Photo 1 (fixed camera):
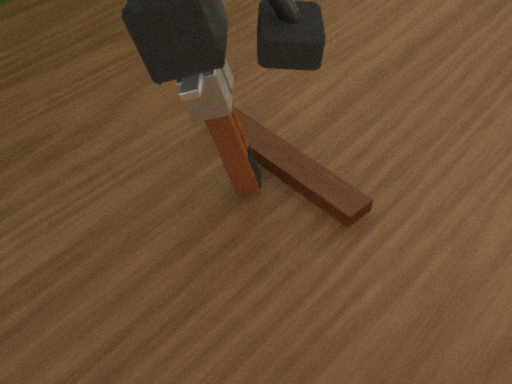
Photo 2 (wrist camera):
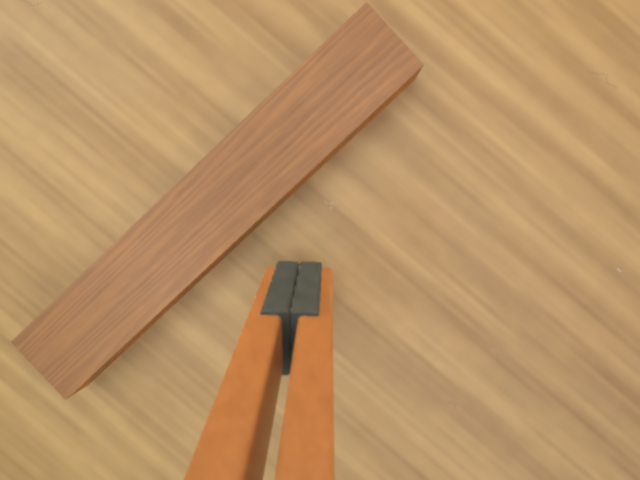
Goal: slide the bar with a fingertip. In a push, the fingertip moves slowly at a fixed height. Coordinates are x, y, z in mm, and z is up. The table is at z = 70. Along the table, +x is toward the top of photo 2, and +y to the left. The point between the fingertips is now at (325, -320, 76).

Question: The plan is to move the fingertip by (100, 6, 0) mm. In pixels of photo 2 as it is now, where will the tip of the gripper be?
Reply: (282, 14)

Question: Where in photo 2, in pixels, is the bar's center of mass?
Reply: (216, 208)

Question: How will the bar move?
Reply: It slides, and turns counterclockwise by about 30° (seen from above).
